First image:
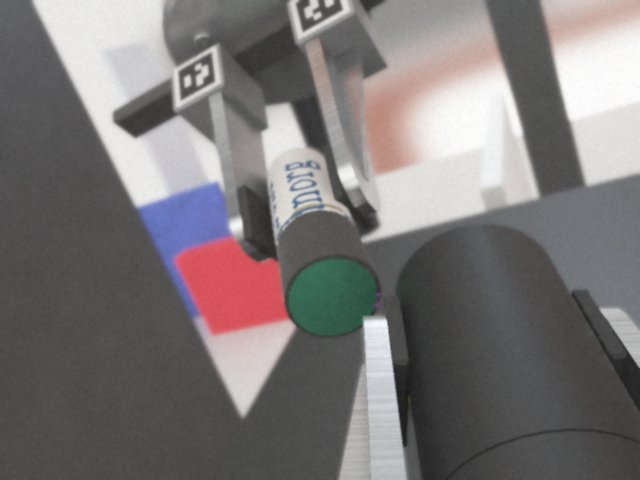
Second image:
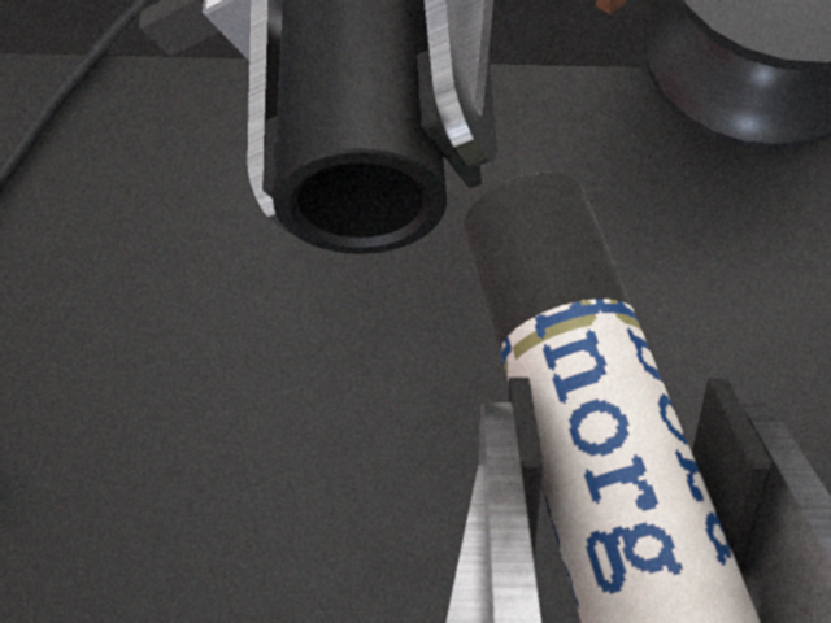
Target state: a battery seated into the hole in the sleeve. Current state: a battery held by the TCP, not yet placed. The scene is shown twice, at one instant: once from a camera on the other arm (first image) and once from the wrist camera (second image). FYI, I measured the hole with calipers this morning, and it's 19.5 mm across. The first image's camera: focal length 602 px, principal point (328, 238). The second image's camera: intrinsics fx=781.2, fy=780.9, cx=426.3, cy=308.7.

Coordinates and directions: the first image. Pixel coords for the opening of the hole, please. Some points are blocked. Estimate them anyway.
(474, 291)

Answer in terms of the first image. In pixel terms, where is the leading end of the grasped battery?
(333, 298)

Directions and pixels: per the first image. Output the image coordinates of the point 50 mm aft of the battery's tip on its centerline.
(305, 198)

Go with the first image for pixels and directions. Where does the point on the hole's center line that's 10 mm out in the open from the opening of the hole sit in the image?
(463, 259)

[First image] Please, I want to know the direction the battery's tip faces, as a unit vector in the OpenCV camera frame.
[0.14, 0.43, -0.89]

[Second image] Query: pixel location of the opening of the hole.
(360, 208)

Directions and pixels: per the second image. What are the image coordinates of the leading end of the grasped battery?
(523, 211)

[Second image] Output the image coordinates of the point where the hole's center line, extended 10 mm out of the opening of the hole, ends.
(361, 262)

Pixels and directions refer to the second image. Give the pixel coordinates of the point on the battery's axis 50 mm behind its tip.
(645, 558)

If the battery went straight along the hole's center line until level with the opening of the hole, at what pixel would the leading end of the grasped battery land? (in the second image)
(518, 176)

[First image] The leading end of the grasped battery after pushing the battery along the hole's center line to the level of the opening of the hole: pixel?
(333, 320)

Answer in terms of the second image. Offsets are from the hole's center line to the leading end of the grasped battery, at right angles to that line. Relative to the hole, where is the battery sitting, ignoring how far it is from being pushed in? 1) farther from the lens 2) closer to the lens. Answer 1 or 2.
2

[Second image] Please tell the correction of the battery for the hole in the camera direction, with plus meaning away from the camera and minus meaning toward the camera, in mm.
+4.8 mm

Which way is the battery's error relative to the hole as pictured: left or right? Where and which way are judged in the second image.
Right

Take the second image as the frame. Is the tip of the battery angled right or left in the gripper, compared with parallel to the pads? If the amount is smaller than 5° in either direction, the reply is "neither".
Left

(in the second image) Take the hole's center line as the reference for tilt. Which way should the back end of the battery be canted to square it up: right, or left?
It should be canted left.

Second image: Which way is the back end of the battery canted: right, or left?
It's canted right.
